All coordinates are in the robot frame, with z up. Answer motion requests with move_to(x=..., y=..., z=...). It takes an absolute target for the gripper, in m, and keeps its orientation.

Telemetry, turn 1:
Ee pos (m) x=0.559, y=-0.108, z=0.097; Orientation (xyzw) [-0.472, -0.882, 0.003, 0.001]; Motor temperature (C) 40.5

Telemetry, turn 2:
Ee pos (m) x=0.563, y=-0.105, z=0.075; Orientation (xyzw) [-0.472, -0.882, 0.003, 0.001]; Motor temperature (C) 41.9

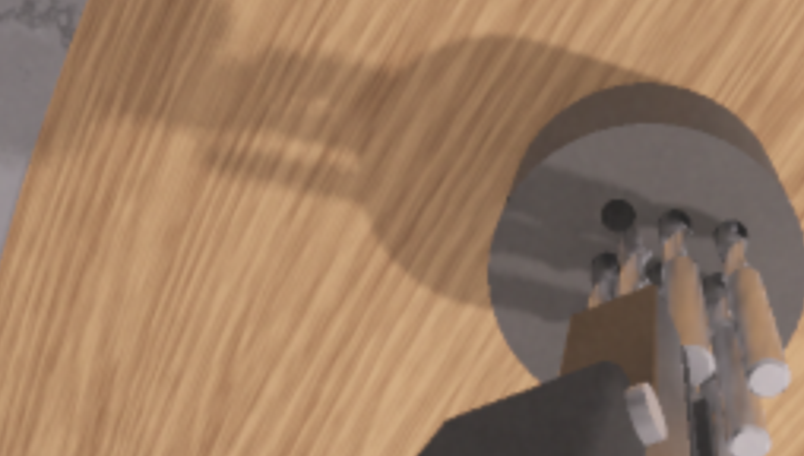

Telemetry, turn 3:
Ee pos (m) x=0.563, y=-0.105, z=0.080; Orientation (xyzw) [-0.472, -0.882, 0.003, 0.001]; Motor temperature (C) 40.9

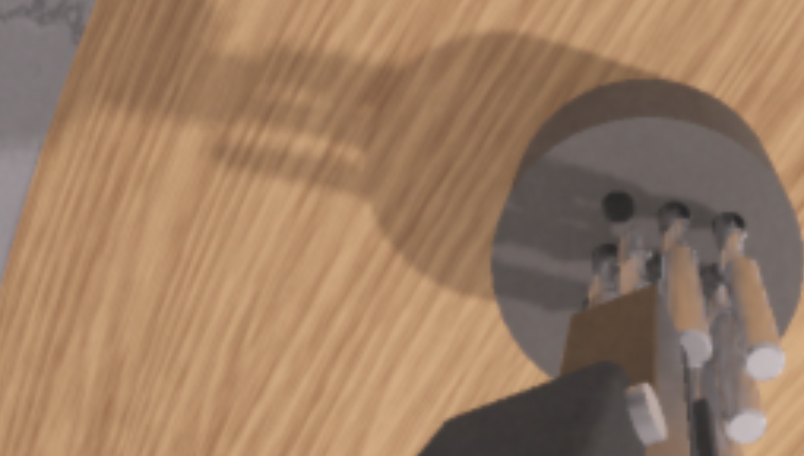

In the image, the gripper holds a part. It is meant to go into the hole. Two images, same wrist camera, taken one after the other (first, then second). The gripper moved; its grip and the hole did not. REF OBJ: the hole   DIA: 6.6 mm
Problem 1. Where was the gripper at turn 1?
x=0.559, y=-0.108, z=0.097
